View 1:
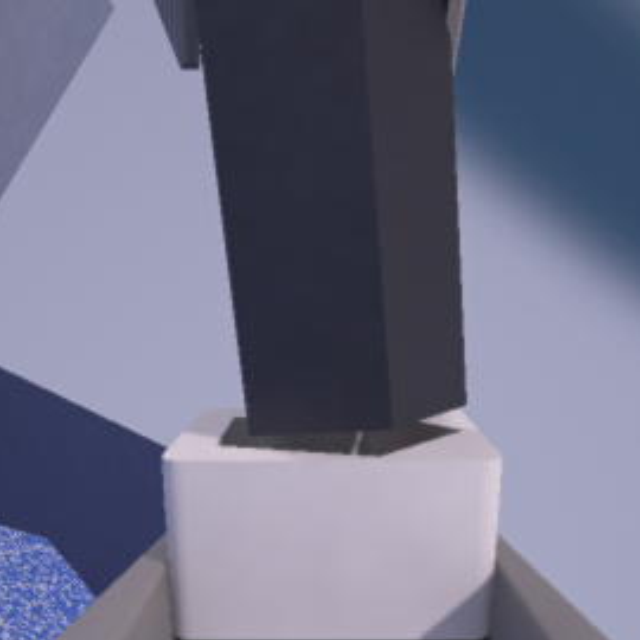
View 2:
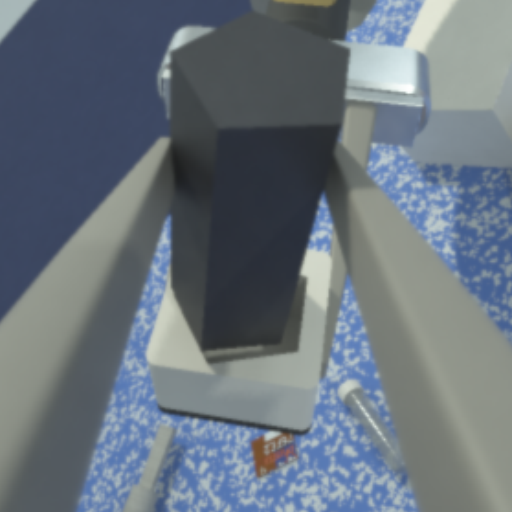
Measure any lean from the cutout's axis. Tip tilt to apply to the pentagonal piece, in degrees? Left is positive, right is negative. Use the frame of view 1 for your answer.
+5.4°

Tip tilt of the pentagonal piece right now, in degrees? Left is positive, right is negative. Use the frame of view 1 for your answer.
-5.4°

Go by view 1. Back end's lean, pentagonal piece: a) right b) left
b

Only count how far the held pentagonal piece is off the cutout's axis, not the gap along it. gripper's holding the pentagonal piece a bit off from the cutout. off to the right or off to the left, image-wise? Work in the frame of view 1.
to the right

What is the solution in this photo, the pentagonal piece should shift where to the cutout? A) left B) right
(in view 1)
A

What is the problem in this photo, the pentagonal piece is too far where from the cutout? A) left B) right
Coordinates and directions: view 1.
B
